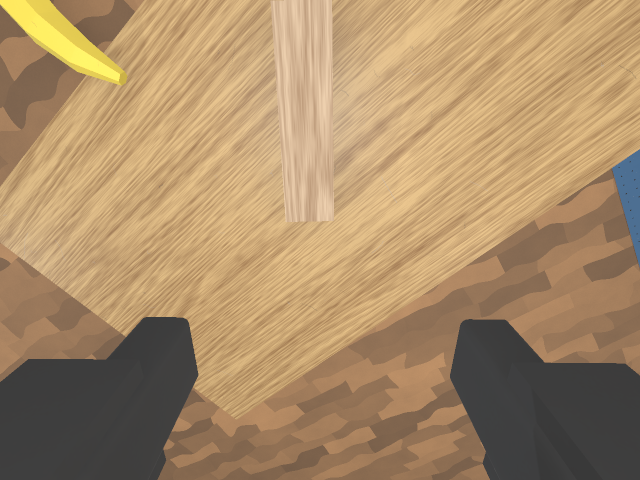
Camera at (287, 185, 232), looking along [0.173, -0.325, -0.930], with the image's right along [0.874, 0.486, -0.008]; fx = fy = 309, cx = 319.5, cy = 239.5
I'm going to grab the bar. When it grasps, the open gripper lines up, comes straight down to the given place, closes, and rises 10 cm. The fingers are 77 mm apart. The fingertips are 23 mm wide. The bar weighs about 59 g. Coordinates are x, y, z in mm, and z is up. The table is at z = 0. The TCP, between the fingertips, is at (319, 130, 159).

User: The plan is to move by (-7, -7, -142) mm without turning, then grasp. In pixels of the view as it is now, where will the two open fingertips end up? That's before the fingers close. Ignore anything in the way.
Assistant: (256, 215) and (362, 216)

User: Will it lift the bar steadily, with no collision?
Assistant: Yes

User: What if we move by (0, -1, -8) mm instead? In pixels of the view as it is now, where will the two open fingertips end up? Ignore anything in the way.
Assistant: (202, 334) and (443, 336)

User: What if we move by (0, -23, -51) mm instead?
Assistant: (218, 308) and (381, 309)
